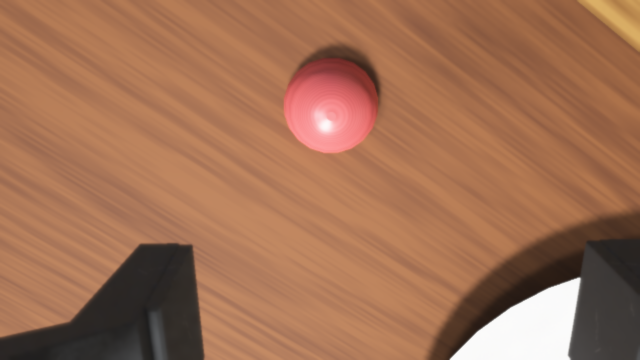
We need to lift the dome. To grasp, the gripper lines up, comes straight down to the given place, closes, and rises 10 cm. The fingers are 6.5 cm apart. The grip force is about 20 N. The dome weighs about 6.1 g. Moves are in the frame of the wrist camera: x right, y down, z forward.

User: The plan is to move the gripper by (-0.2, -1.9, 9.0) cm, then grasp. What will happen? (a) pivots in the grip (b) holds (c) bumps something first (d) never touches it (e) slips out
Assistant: d

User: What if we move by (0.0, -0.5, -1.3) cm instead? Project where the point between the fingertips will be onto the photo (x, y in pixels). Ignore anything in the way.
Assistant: (396, 287)
